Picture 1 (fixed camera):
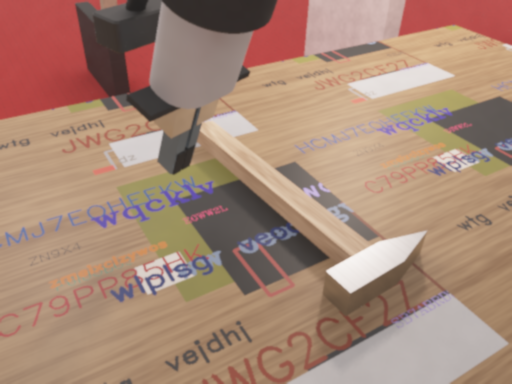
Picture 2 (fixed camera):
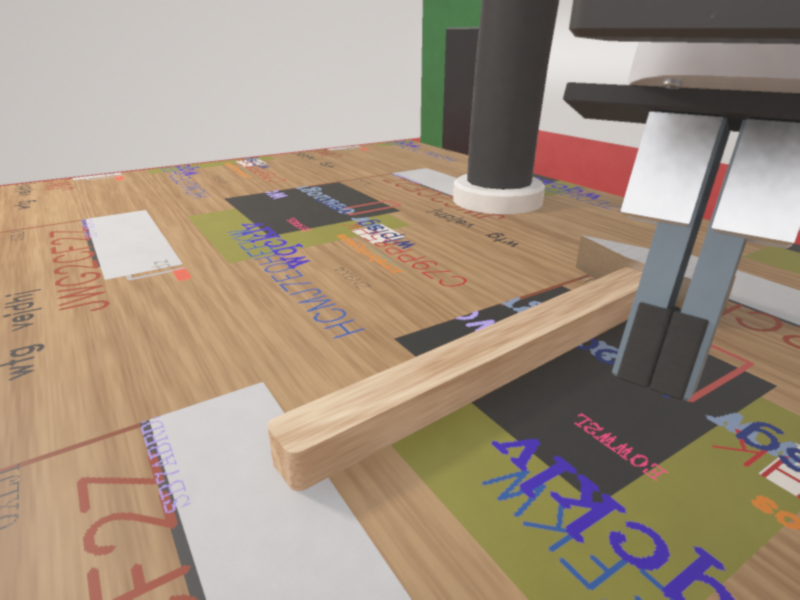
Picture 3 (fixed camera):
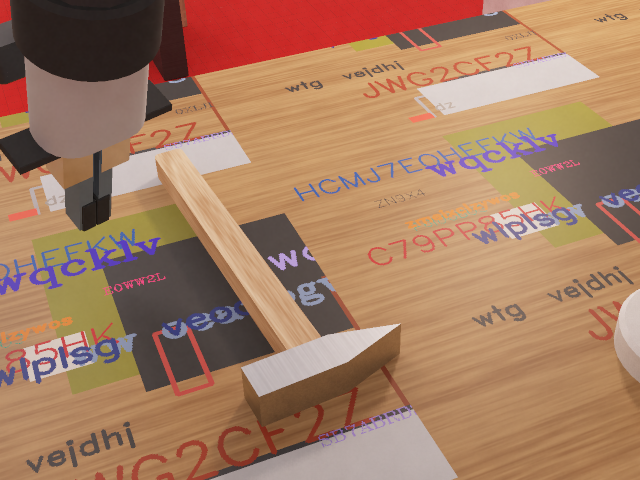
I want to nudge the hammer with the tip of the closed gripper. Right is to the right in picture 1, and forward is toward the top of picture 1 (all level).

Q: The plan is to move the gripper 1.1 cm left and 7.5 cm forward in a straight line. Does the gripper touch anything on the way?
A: No
